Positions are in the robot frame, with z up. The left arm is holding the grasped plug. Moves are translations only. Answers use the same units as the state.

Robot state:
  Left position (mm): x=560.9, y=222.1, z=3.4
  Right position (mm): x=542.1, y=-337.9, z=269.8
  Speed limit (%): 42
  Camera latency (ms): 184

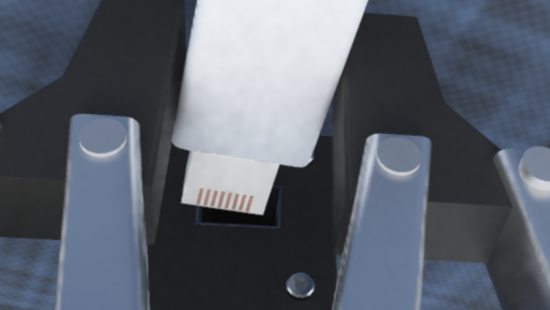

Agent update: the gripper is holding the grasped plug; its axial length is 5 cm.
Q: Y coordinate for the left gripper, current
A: 222.1 mm
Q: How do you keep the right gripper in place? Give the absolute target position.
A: x=542.1, y=-337.9, z=269.8
